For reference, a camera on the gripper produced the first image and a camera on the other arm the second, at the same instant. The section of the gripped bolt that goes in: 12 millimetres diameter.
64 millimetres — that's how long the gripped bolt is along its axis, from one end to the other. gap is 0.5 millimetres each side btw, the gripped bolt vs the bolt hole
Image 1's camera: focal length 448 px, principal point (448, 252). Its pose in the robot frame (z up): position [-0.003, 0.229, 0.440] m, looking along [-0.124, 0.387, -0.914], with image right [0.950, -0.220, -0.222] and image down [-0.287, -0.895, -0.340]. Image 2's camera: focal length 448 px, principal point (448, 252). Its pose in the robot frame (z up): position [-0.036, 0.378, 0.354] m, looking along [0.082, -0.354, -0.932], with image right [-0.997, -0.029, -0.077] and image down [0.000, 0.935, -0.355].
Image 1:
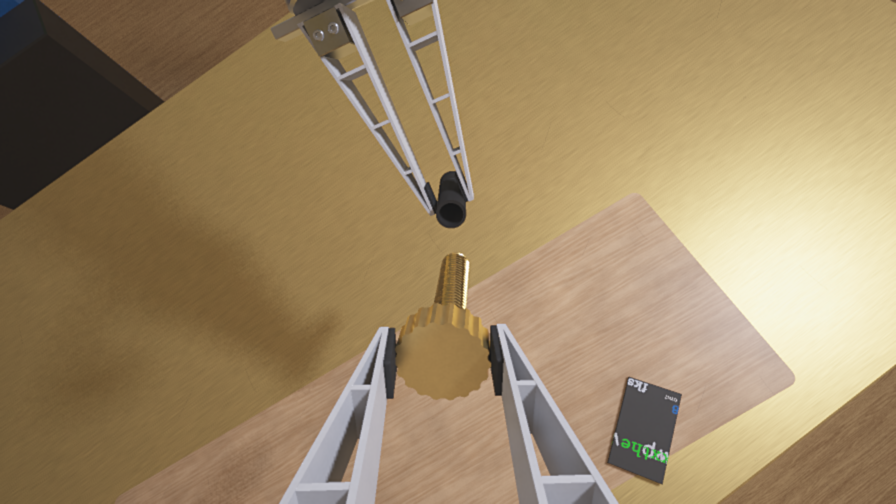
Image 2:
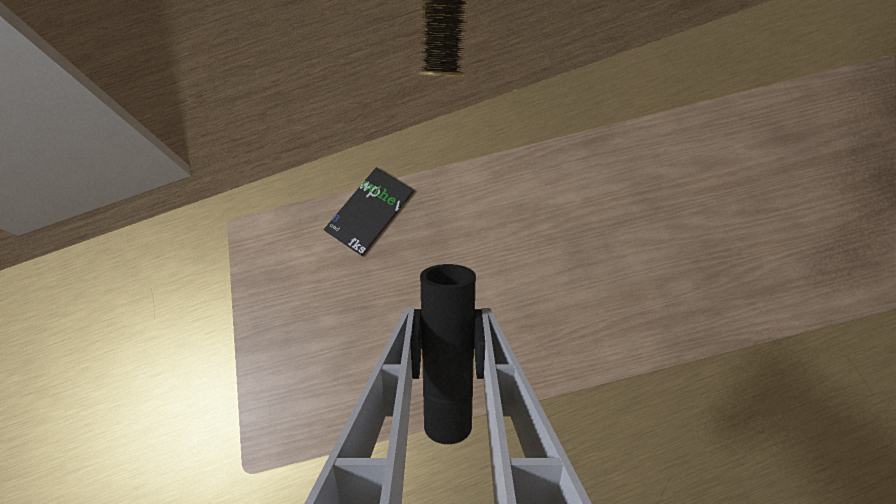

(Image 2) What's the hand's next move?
Tilt the gripped bolt's tail end 3 degrees left, pivoting on its tip. Move the gripped bolt 2 mm right and 3 mm toward the camera. Then slide it straight in.
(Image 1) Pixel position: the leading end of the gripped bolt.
(455, 264)
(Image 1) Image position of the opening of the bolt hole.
(451, 214)
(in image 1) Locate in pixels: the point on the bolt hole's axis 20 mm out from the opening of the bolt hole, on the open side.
(450, 229)
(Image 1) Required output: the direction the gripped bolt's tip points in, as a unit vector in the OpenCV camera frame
[0.08, -0.43, 0.90]
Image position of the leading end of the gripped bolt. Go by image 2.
(441, 75)
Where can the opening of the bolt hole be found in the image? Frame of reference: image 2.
(447, 275)
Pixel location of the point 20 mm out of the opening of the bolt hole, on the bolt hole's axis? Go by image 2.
(447, 209)
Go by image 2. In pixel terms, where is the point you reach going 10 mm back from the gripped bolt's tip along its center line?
(443, 30)
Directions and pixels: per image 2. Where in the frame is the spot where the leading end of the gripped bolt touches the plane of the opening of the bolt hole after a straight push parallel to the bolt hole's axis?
(442, 271)
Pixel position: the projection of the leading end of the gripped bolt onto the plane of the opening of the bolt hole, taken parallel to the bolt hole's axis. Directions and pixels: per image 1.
(455, 217)
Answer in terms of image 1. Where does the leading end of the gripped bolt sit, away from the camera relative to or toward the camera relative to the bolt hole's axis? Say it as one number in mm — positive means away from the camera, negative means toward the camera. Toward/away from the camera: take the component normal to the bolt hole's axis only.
2
